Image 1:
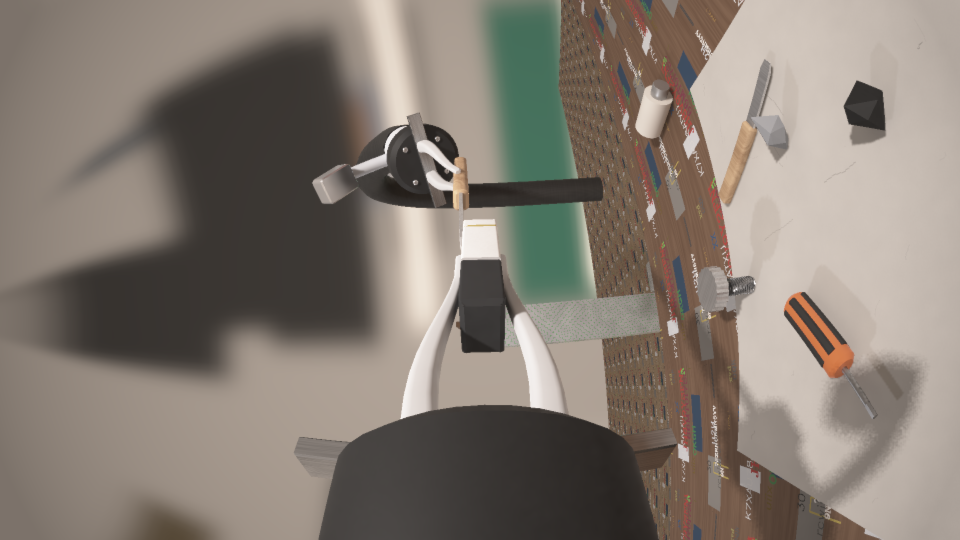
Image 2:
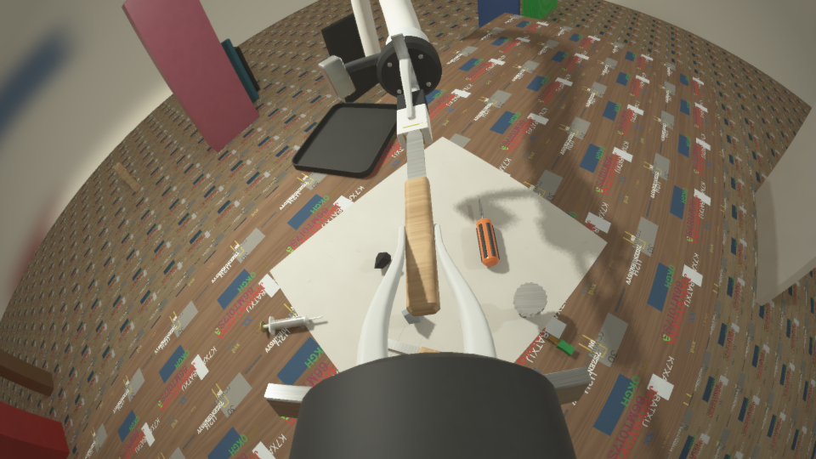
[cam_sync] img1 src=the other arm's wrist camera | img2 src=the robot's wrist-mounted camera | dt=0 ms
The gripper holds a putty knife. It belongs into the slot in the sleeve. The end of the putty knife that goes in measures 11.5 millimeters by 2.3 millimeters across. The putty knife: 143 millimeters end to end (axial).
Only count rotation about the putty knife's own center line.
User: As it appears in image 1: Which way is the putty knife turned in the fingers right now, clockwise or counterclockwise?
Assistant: Clockwise
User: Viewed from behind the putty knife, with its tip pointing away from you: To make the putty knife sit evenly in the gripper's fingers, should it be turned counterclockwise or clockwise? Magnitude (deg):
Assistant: 12° clockwise
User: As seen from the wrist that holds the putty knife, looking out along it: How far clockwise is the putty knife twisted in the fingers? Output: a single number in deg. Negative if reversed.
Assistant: -12
